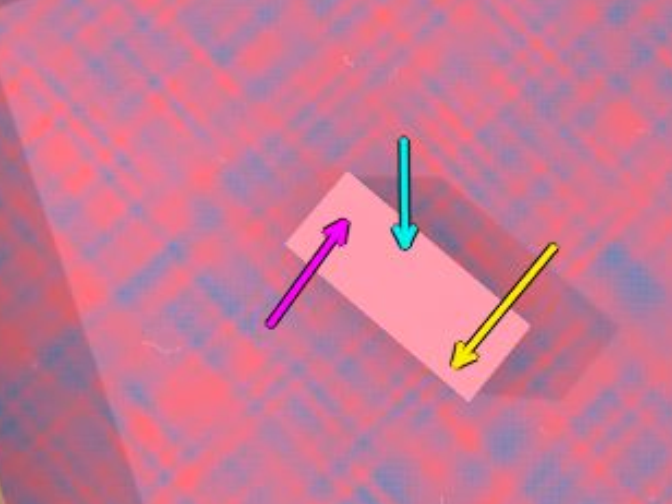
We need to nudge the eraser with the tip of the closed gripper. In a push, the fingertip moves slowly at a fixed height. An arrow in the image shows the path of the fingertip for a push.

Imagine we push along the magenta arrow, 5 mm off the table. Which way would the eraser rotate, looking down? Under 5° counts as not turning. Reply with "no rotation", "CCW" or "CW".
CW
